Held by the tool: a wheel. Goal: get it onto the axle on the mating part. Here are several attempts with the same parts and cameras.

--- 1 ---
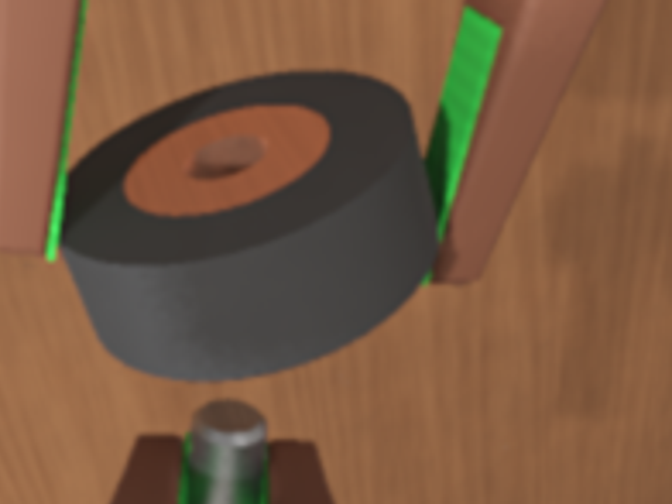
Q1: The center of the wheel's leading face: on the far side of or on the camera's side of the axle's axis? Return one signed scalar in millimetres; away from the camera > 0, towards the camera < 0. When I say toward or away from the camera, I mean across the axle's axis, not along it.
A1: 4
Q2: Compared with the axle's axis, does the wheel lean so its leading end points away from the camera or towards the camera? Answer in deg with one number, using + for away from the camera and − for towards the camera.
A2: 6

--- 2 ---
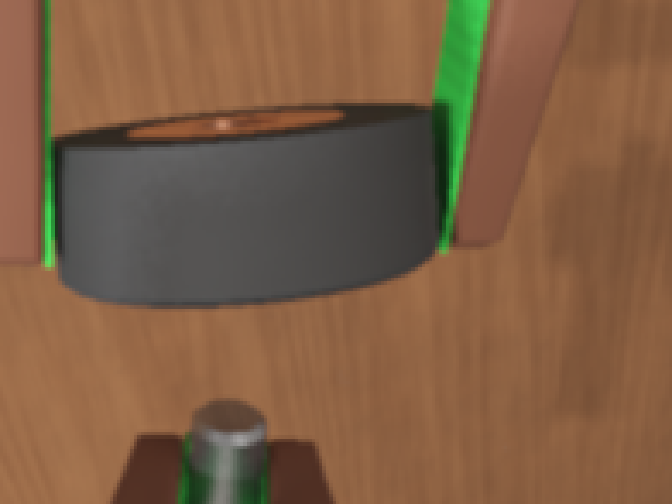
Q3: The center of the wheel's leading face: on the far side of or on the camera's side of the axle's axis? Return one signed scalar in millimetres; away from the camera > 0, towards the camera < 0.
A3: -2
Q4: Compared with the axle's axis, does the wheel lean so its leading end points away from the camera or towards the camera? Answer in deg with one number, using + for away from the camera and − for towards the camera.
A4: -16

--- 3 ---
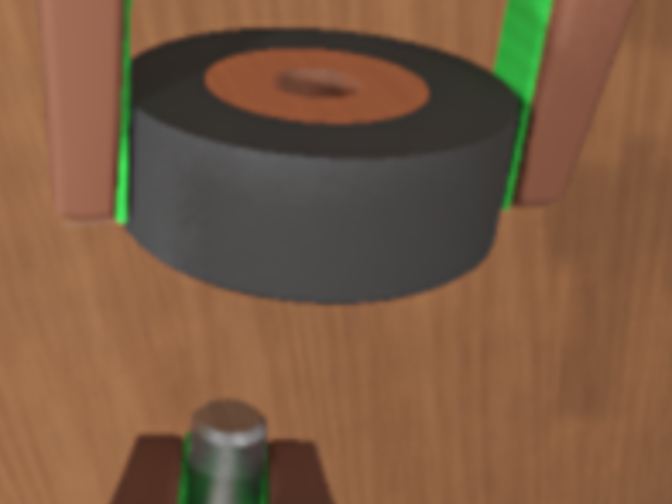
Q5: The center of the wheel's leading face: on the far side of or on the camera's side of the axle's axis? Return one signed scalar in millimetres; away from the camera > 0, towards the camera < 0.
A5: 2
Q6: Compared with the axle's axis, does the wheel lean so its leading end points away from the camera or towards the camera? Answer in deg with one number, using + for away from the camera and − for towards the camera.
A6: 0

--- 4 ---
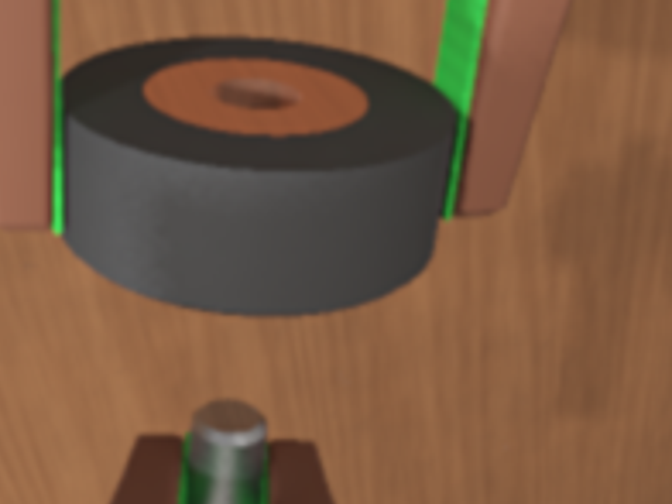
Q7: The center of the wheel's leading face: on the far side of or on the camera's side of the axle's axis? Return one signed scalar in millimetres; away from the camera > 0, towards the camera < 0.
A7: 0
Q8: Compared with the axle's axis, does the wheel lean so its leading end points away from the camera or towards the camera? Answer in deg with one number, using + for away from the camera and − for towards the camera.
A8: 0

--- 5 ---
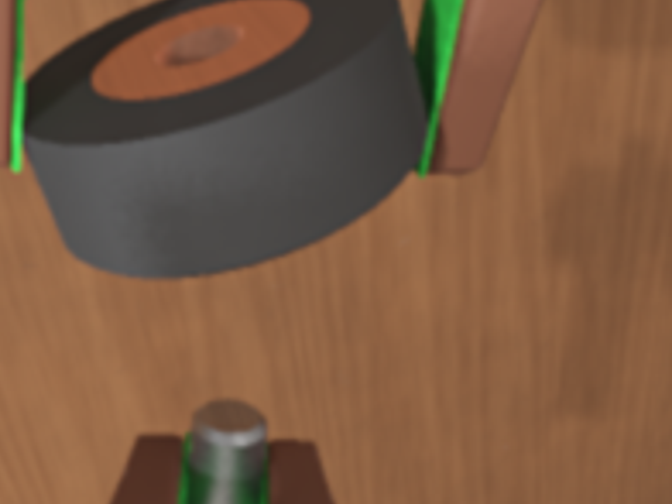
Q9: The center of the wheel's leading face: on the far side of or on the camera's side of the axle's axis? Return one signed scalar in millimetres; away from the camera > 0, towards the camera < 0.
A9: 1
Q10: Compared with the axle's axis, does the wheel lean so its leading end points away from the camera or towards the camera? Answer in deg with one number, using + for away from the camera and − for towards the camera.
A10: 4

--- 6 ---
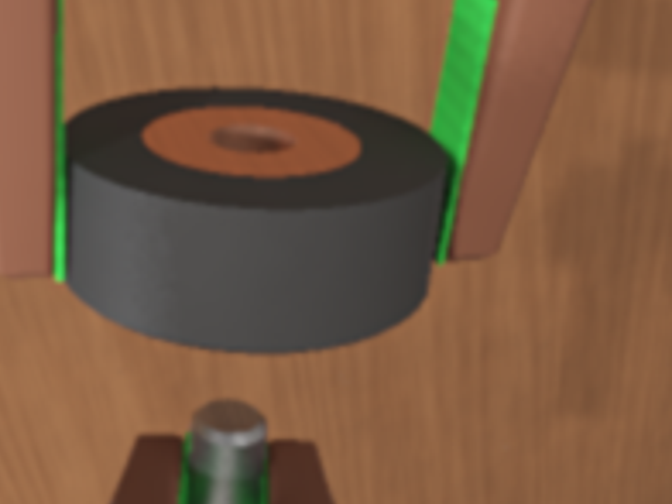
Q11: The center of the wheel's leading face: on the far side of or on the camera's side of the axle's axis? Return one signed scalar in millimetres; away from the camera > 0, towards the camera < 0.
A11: 0
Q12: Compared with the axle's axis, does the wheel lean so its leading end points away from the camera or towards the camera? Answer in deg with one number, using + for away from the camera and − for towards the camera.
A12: -3
